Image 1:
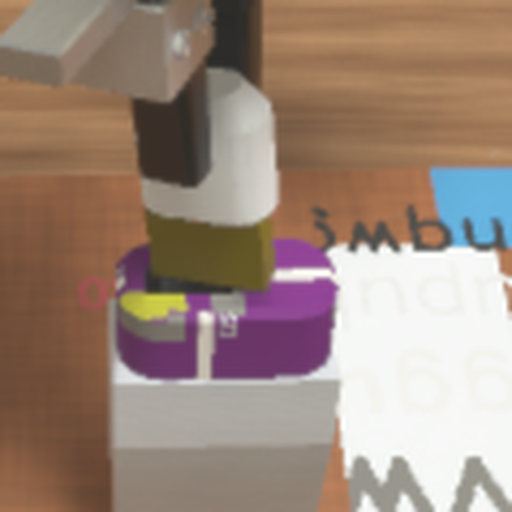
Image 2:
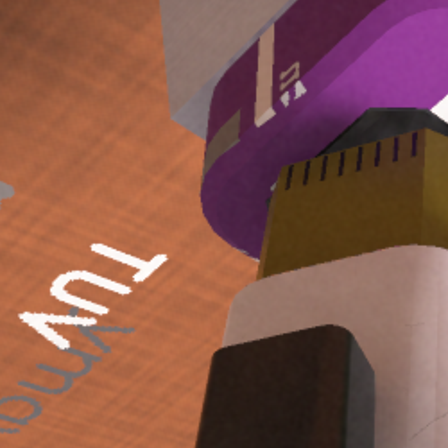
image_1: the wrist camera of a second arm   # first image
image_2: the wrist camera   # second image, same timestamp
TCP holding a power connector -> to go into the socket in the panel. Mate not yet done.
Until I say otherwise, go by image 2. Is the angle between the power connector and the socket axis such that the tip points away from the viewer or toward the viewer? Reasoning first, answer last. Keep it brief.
If it were straight, the power connector would be seen about 41° from end-on
It's seen about 45° from end-on
Its tail end leans 45 - 41 = 4° away from the viewer, so its tip points toward the viewer
=> Toward
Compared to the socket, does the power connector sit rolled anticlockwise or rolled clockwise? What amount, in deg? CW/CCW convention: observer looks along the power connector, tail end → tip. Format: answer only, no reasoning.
Clockwise, 24°
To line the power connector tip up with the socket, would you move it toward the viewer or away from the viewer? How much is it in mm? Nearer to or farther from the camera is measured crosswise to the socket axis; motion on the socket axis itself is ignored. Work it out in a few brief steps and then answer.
Image 2: tip at [372, 180], socket at [356, 182]
Image 1: tip at [217, 267], socket at [205, 274]
Let g be the gap along the axis, d the offset away from image 2's camera, and s the offset to the right in image 2
s ≈ 1.7 mm
In image 2 it looks -0.1 mm out along the axis: 0.66 g + 0.75 d - 0.01 s = -0.1
In image 1 it looks 1.5 mm out along the axis: 0.76 g - 0.51 d - 0.41 s = 1.5
Solving: g = 1.8 mm, d = -1.7 mm
=> Away, 1.7 mm
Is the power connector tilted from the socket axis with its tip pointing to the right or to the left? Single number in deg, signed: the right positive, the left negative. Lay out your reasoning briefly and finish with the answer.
Tip at [372, 180]
10 mm back along its center line: [366, 252]
If it were straight, that would be at [377, 248]
The difference has a component of 11.7 px to the left
At about 10.24 px/mm, that's 11.7 / 10.24 = 1.1 mm
Its tail end leans asin(1.1 / 10) = 6° that way, so its tip points to the right
=> 6
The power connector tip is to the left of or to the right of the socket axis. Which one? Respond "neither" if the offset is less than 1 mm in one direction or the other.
Right
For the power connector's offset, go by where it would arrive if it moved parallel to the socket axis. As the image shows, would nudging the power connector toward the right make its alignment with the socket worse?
Yes
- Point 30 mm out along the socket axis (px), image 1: [211, 151]
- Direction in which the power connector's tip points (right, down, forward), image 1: [0.16, 0.76, 0.63]
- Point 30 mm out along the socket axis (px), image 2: [369, 415]
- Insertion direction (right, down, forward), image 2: [-0.01, -0.56, 0.83]
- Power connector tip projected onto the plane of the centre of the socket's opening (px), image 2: [372, 169]
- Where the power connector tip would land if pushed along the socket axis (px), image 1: [217, 274]
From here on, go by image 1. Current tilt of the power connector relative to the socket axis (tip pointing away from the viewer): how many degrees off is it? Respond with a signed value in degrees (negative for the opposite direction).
-1
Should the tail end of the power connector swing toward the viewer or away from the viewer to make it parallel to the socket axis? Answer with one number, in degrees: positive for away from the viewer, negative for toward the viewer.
-1
